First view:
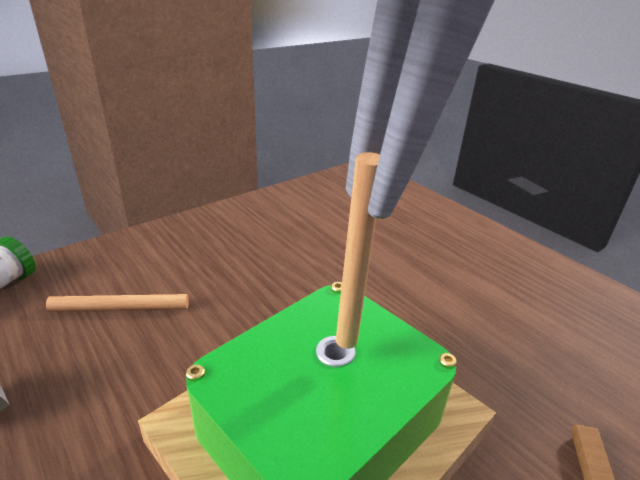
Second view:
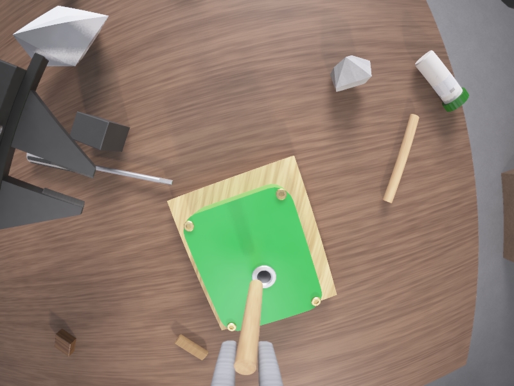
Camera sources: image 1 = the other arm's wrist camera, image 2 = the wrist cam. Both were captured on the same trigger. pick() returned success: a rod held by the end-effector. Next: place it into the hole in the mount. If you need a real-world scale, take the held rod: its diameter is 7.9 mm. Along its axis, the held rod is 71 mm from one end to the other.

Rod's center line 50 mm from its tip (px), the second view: (249, 334)
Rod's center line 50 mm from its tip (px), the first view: (361, 224)
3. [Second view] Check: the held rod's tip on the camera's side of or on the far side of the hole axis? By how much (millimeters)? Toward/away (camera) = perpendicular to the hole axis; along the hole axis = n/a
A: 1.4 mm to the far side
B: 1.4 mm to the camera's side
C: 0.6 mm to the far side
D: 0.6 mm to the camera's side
A
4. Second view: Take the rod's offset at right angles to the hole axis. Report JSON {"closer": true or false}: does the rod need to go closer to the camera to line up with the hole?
{"closer": true}
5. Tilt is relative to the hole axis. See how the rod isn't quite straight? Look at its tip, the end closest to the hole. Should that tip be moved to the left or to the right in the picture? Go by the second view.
Left
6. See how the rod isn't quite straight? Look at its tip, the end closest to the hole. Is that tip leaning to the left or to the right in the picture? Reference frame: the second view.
Right
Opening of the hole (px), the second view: (264, 277)
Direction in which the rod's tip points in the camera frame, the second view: [0.07, -0.12, 0.99]
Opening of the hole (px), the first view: (335, 349)
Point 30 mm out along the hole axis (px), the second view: (265, 300)
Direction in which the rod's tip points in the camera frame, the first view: [-0.06, 0.81, 0.58]
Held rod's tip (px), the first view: (346, 340)
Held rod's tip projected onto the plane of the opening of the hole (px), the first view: (345, 357)
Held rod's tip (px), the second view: (256, 285)
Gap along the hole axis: 8.8 mm
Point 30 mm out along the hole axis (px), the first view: (341, 287)
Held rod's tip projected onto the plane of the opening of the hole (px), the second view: (256, 279)
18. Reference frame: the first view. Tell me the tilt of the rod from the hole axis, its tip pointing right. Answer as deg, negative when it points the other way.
-1
